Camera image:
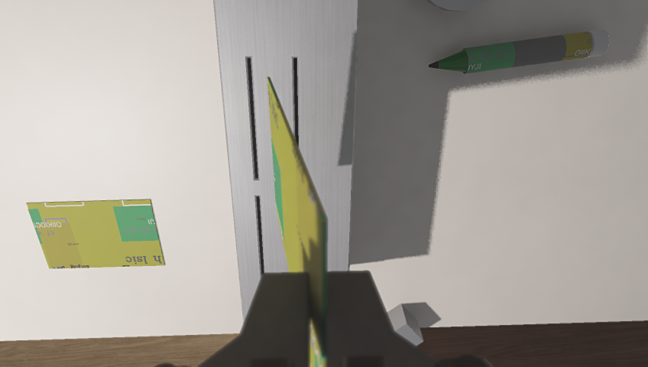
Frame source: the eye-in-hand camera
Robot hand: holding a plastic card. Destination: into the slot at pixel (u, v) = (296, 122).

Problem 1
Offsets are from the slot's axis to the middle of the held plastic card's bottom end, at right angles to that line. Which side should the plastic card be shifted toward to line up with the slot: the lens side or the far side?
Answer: the lens side
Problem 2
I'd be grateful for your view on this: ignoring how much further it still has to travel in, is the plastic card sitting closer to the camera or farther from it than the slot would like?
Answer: farther
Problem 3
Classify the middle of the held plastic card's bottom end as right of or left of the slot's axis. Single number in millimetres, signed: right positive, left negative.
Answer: -5.7
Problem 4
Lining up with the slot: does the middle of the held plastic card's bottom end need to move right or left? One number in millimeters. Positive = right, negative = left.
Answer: 5.7
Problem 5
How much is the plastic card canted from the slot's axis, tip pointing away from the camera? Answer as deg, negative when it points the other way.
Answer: -2
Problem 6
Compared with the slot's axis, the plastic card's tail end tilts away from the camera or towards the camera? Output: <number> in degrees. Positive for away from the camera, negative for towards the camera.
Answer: 2
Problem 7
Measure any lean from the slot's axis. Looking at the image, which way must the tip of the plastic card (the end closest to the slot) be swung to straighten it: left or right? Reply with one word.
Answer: right
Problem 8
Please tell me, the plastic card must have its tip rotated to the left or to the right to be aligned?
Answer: To the right.
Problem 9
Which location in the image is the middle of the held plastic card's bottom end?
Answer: (273, 149)
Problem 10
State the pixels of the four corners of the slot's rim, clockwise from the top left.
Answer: (293, 59), (297, 59), (299, 177), (295, 177)
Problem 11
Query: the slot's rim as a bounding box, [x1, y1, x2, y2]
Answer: [293, 59, 299, 177]
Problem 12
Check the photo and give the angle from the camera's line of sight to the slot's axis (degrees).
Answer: 15°
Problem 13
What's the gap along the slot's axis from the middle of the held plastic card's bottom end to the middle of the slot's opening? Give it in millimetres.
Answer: Hard to tell when looking along the axis: roughly 24 to 42 mm. A look from the side would settle it.
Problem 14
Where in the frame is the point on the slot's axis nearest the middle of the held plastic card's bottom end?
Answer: (291, 144)
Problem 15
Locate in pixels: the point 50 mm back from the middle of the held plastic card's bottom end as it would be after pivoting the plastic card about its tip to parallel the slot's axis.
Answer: (250, 211)
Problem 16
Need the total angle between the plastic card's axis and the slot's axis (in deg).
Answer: 14°
